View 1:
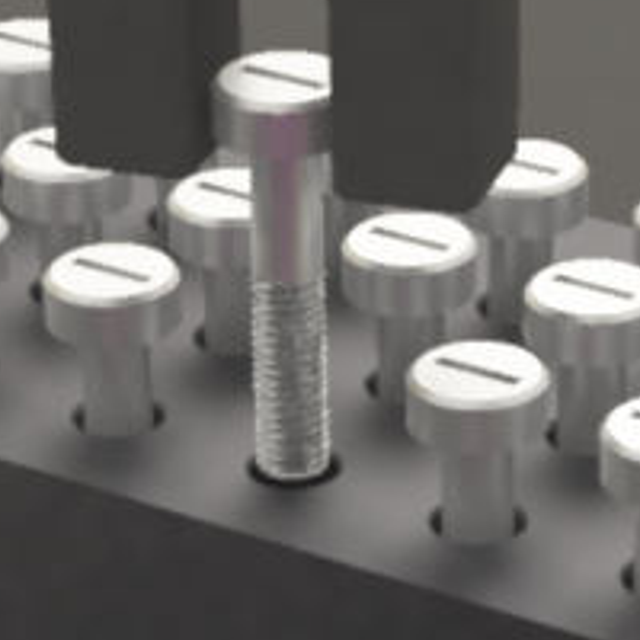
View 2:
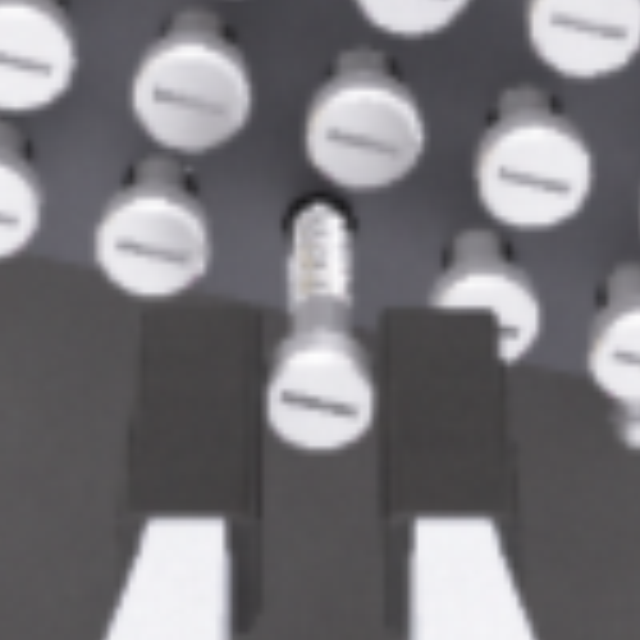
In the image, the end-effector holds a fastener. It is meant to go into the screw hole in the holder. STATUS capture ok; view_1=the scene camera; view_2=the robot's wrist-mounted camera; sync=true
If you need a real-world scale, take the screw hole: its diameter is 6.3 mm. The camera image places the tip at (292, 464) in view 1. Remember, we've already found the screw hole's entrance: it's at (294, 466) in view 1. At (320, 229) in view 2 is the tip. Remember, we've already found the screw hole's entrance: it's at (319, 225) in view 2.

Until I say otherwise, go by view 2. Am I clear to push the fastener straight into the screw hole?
Yes. It's lined up and straight, so slide it straight in.
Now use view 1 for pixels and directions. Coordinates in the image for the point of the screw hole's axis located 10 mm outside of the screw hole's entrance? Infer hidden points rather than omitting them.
(290, 335)
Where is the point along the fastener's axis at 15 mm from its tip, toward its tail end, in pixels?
(287, 265)
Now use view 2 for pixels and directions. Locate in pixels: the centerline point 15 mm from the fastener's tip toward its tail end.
(320, 316)
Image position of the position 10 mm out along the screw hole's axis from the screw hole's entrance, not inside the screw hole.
(319, 282)
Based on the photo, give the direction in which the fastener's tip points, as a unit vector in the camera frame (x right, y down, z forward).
[0.00, -0.53, 0.85]
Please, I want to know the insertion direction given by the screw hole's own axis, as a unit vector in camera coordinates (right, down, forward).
[0.00, -0.53, 0.85]
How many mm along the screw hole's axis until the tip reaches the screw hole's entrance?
0 mm
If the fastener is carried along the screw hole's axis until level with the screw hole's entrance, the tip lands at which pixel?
(320, 228)
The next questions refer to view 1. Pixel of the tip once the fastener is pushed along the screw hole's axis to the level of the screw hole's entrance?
(292, 468)
